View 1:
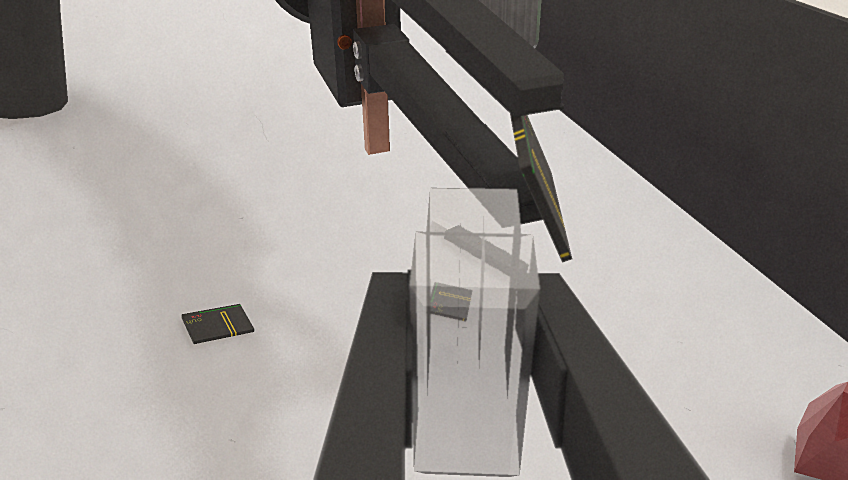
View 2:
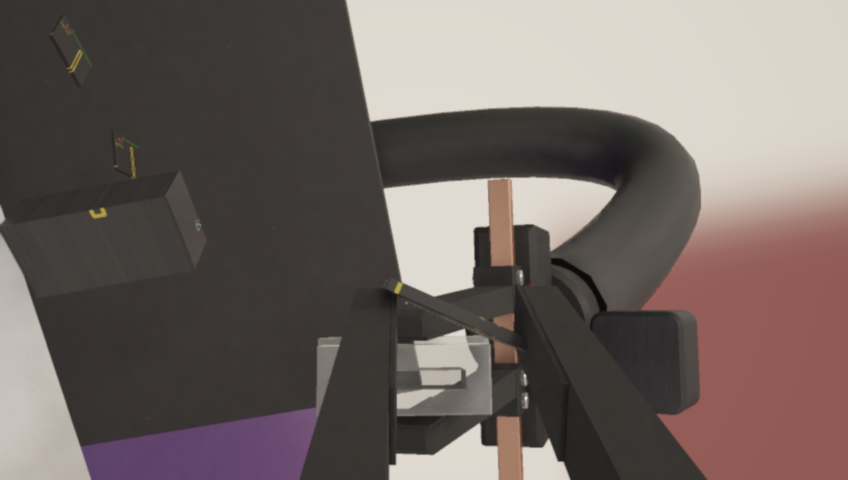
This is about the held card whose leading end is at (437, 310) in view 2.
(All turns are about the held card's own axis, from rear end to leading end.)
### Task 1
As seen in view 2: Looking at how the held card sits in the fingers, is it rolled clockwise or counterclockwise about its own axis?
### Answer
clockwise

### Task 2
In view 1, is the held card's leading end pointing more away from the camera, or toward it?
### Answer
toward

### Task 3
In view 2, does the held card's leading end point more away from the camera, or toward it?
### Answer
away

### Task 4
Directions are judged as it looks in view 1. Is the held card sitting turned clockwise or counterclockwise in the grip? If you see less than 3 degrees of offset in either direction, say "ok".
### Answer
counterclockwise
